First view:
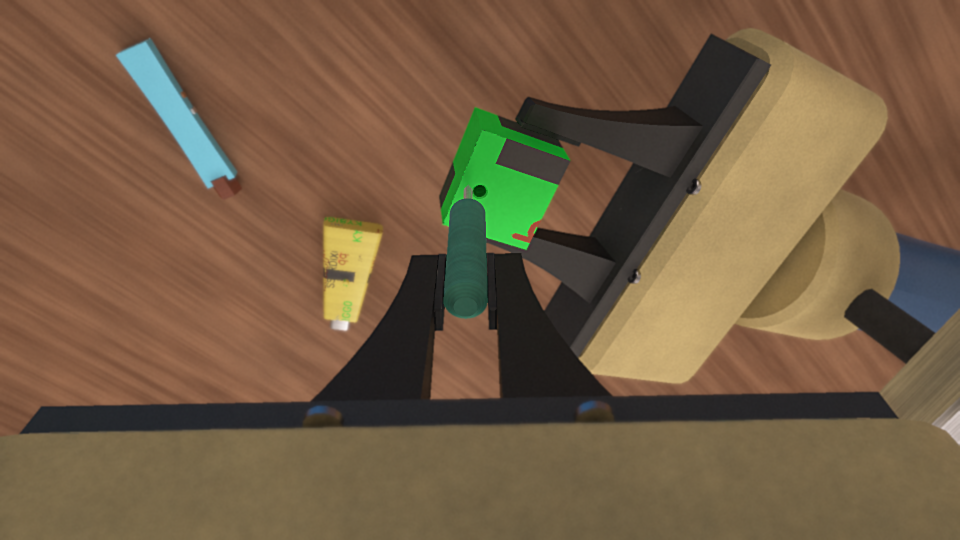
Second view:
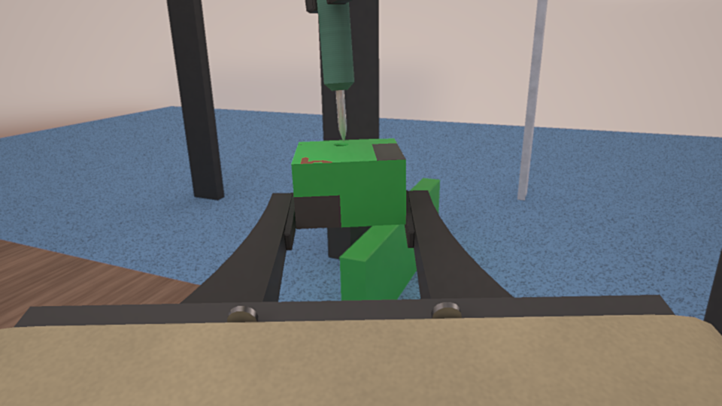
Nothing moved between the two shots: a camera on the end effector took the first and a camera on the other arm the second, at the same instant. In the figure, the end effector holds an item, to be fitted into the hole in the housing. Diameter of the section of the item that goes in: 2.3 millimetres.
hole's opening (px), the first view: (479, 191)
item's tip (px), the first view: (468, 185)
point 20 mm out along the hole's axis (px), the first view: (489, 228)
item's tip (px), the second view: (343, 141)
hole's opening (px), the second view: (341, 144)
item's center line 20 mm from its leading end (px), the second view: (338, 69)
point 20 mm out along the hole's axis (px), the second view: (337, 71)
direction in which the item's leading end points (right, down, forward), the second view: [0.07, 0.97, 0.24]
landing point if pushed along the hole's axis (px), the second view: (343, 141)
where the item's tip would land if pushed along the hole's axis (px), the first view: (468, 184)
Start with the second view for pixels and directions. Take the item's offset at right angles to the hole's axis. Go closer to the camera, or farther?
Closer.
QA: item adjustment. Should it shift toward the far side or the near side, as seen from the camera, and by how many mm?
Near side, 3.6 mm
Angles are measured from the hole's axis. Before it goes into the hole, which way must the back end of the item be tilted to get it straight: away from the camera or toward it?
The back end must be tilted 6° toward the camera.
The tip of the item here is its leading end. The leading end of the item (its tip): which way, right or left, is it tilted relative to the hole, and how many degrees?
Right, 2°
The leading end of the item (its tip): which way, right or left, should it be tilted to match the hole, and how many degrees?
Left, 2°
